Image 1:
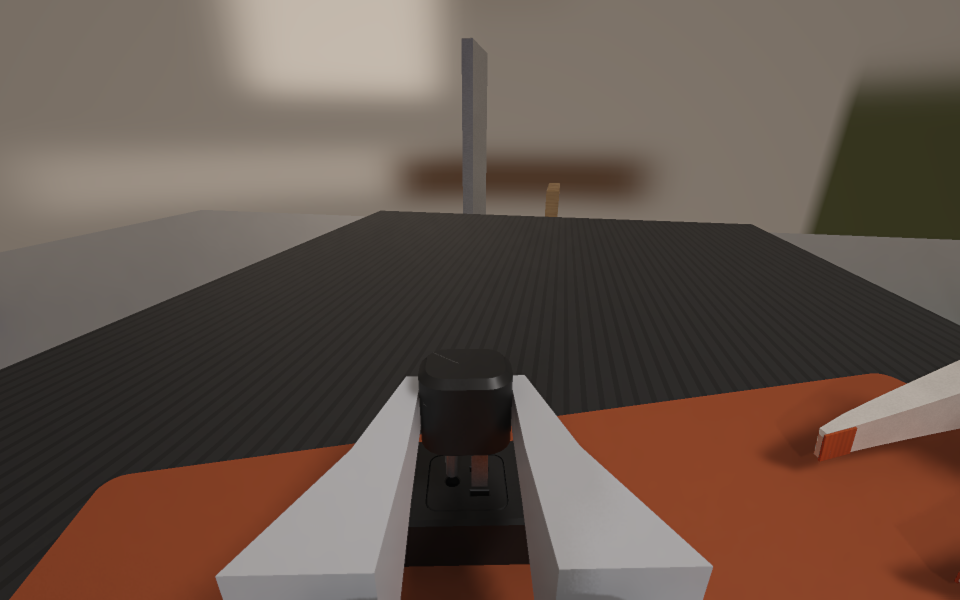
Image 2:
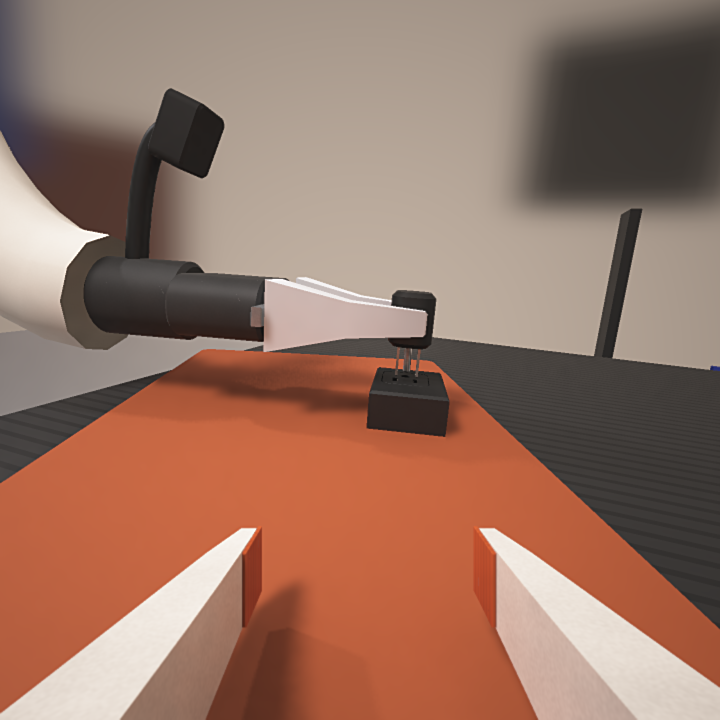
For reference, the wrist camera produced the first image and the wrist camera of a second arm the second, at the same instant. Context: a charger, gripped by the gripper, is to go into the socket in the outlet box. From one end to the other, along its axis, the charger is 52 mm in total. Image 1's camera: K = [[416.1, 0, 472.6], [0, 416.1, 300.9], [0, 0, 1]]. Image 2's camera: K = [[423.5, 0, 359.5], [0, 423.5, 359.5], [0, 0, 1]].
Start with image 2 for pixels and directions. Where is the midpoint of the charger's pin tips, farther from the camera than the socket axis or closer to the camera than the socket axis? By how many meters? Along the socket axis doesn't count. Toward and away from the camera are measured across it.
0.0002 m farther
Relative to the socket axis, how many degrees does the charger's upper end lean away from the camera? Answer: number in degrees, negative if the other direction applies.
0
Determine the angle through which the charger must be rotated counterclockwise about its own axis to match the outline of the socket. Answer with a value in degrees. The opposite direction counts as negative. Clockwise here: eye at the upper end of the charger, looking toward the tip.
0
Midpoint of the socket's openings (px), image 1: [466, 480]
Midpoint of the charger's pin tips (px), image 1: [466, 473]
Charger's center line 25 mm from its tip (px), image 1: [466, 423]
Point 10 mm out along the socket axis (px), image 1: [466, 461]
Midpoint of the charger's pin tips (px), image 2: [406, 373]
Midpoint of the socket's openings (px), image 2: [405, 378]
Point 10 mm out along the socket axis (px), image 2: [406, 363]
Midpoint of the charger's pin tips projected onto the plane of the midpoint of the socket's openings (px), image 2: [405, 378]
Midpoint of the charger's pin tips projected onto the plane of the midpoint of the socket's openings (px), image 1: [466, 479]
